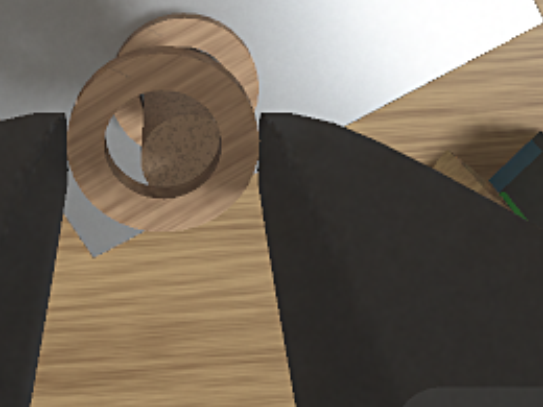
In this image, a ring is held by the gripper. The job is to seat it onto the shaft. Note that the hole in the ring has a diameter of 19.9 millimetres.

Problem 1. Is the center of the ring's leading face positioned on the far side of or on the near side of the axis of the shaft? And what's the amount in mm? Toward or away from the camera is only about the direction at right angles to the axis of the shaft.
Near side, 6.1 mm
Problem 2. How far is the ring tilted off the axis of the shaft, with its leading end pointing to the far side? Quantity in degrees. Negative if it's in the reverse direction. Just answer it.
0
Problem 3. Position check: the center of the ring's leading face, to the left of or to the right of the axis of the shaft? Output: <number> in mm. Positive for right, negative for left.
-4.4
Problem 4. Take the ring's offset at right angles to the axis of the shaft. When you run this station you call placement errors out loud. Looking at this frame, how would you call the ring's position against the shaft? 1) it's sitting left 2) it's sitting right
1
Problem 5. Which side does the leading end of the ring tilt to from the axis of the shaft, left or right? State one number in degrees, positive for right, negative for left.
0
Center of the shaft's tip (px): [188, 160]
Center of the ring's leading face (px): [162, 134]
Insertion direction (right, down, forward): [0.00, -0.27, 0.96]
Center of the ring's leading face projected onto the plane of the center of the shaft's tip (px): [162, 129]
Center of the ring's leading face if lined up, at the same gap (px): [189, 166]
